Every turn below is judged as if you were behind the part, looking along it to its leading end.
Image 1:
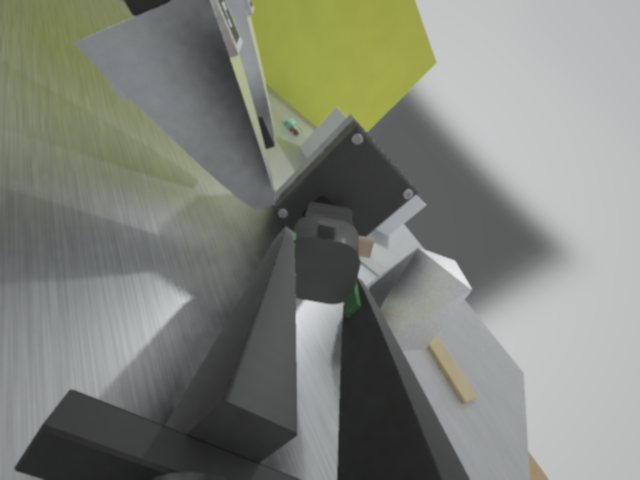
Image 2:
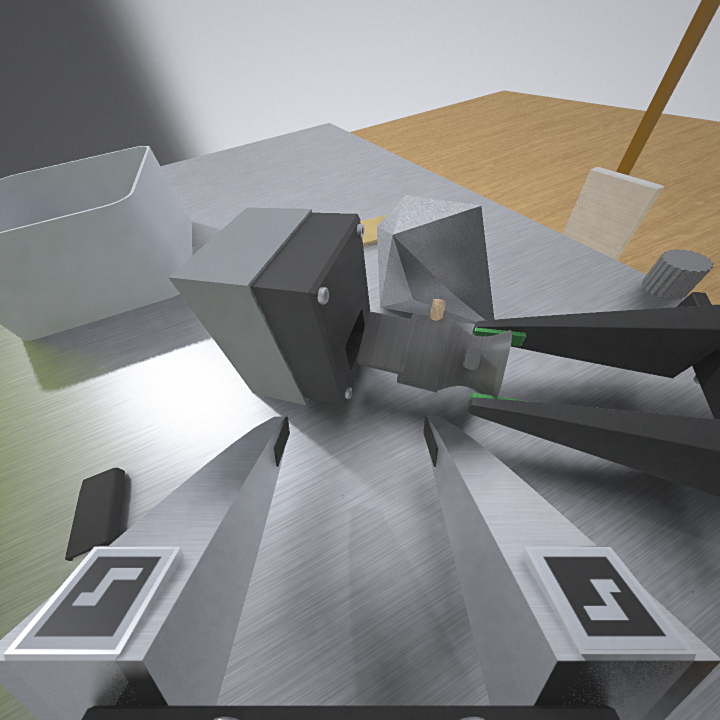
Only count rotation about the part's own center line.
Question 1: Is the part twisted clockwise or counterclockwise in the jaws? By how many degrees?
31° counterclockwise
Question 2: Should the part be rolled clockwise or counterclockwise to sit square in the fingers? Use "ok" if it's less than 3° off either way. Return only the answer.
Clockwise
